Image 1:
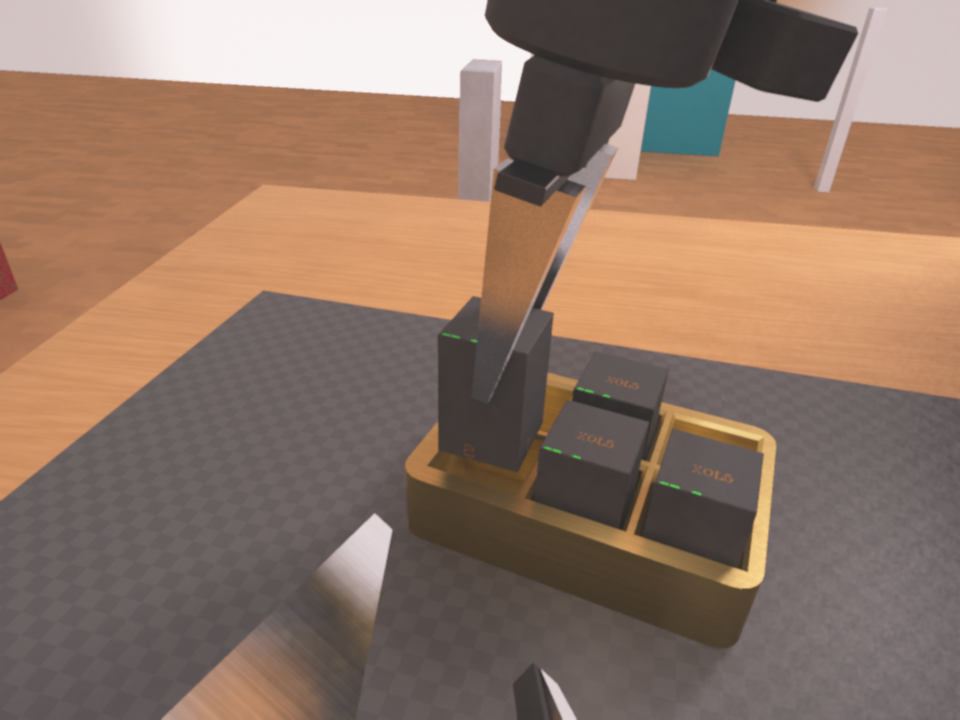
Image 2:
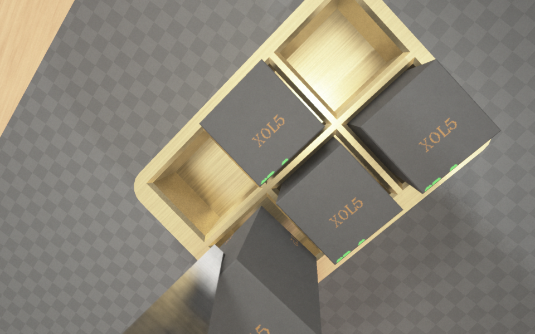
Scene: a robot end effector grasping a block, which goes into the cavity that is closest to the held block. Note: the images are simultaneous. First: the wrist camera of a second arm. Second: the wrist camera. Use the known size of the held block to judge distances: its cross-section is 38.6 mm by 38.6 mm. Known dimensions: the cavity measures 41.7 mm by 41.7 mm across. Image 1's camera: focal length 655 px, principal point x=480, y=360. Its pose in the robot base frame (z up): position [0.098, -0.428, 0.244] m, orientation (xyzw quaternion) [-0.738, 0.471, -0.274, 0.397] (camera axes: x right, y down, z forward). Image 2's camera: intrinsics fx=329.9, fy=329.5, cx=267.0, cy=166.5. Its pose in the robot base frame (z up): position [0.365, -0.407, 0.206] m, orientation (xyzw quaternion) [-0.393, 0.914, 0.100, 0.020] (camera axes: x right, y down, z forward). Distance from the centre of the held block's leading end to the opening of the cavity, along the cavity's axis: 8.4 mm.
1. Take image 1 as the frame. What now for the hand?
Turn the block 3 deg clockwise, as seen from its tail end. Then slide it straight in.
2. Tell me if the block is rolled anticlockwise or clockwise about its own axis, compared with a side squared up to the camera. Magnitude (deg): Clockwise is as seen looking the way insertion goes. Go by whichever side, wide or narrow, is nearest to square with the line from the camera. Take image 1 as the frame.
18 deg clockwise
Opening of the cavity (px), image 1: x=490, y=451
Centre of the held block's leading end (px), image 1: x=491, y=437
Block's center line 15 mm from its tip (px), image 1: x=493, y=411
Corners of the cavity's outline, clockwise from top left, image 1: x=469, y=416, x=545, y=438, x=515, y=492, x=432, y=464
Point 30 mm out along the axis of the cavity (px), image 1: x=493, y=400
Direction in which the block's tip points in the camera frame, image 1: [-0.03, 0.85, 0.53]
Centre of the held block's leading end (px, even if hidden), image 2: x=263, y=255
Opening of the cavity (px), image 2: x=265, y=249
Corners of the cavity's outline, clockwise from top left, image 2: x=213, y=246, x=266, y=197, x=320, y=253, x=264, y=299
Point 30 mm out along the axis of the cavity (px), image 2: x=257, y=277
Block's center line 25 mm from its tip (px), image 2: x=256, y=280
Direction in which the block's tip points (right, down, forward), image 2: [0.11, -0.17, 0.98]
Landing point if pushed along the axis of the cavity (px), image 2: x=265, y=249
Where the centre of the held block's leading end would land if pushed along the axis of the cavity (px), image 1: x=491, y=450
